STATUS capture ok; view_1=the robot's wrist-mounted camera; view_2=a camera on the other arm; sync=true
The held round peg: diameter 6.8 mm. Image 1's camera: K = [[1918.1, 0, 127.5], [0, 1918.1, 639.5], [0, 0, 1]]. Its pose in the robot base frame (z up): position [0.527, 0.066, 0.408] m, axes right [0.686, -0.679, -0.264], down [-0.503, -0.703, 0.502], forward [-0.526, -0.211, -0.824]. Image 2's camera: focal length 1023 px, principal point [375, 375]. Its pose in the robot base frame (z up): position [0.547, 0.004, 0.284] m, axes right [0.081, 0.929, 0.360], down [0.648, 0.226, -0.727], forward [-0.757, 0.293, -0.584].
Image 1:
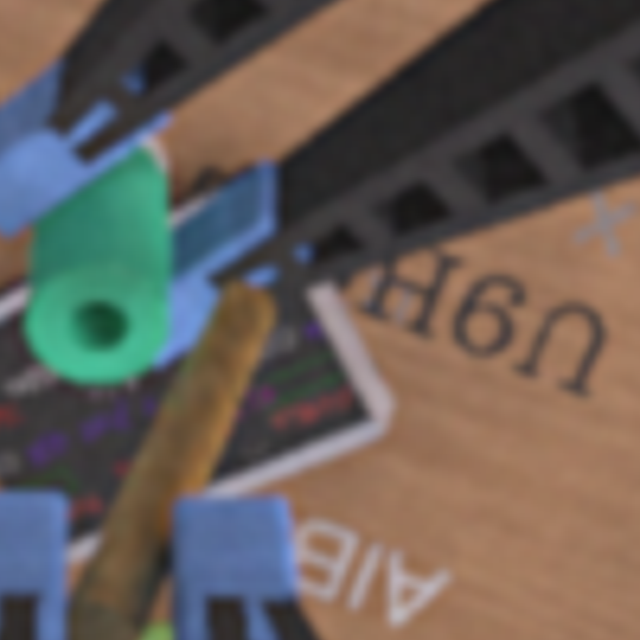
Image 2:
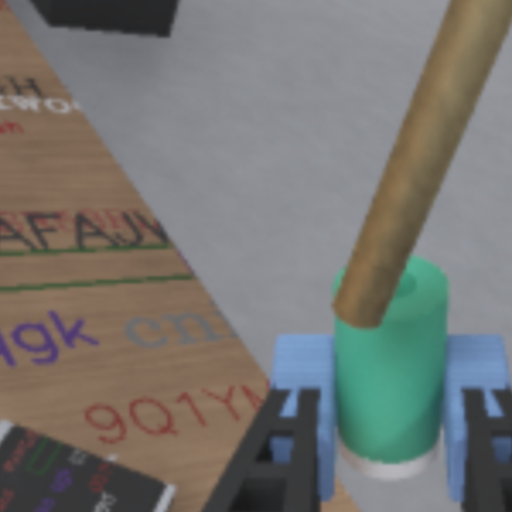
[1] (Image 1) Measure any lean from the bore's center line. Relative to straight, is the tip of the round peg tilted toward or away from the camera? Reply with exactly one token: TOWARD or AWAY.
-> AWAY
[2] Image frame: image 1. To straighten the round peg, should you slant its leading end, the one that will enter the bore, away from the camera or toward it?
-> toward
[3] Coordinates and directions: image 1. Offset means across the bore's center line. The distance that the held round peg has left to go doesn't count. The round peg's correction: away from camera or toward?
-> Away from the camera.
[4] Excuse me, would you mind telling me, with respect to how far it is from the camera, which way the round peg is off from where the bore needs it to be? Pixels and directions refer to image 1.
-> Too near the camera
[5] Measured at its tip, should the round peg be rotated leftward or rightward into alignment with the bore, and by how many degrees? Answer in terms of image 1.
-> Leftward, 12°
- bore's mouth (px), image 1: [98, 327]
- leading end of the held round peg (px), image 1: [243, 310]
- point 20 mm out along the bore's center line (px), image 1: [96, 439]
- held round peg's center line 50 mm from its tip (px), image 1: [147, 523]
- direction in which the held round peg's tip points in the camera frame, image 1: [0.22, -0.52, 0.83]
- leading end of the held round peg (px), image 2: [357, 312]
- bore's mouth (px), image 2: [391, 283]
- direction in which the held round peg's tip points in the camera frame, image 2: [-0.32, 0.72, 0.61]
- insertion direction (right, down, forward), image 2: [0.00, 0.76, 0.65]
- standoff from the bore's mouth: 8.1 mm
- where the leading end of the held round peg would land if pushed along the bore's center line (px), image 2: [358, 361]
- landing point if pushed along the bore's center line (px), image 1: [240, 267]
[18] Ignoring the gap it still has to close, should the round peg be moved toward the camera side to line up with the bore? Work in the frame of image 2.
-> No
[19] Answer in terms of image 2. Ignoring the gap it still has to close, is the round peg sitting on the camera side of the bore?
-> Yes
